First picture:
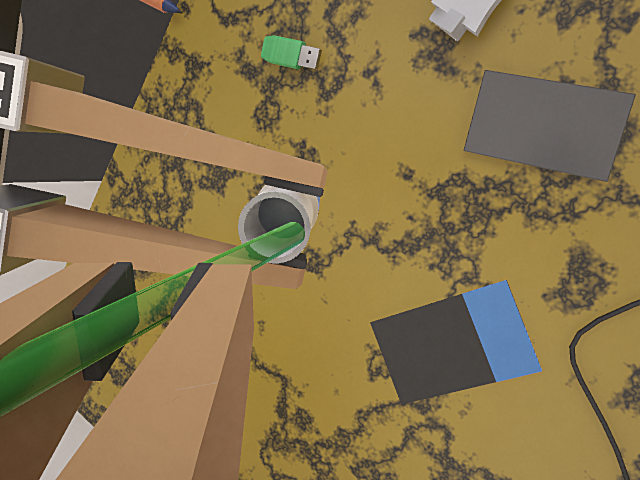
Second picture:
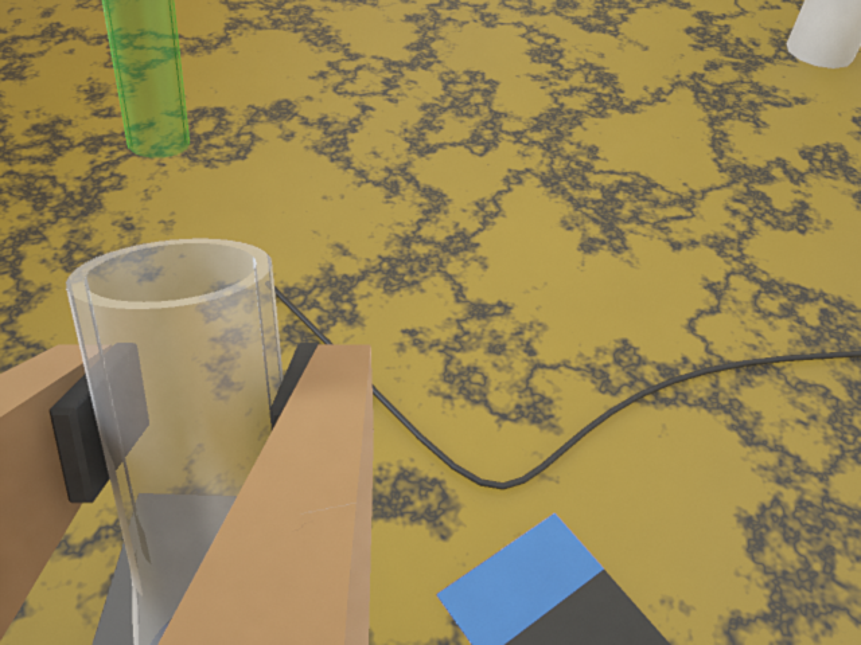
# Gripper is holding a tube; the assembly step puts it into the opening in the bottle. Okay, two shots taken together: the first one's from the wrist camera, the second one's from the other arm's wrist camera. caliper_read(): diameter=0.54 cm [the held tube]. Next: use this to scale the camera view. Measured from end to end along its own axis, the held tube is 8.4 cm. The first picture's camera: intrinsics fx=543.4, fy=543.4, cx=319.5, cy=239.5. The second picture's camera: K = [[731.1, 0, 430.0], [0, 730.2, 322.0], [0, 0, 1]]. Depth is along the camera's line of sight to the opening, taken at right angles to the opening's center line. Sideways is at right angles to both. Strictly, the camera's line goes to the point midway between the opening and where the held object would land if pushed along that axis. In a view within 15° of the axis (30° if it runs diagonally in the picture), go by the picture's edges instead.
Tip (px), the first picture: (293, 233)
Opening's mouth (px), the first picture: (274, 227)
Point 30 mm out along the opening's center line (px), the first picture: (259, 249)
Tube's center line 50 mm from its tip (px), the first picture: (161, 301)
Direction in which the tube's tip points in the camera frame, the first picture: [0.33, -0.20, 0.92]
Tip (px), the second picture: (158, 142)
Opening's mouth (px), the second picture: (172, 269)
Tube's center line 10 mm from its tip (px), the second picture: (143, 34)
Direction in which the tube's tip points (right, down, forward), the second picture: [-0.12, 0.73, 0.67]
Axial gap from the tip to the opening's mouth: 10 mm
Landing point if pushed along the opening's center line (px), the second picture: (175, 250)
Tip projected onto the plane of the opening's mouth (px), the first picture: (296, 227)
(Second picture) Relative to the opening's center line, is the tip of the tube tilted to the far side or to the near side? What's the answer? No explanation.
Far side
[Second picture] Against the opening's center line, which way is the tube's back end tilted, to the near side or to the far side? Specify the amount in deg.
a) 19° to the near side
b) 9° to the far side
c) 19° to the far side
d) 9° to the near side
a
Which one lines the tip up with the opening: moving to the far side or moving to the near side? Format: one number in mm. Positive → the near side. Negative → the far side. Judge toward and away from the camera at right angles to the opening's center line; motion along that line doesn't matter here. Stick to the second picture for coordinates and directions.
5
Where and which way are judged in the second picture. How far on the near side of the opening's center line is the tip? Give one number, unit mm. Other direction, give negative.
-5
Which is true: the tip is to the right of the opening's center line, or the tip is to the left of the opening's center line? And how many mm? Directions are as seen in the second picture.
Right, 1 mm
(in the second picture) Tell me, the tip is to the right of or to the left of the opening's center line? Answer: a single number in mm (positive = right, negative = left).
1
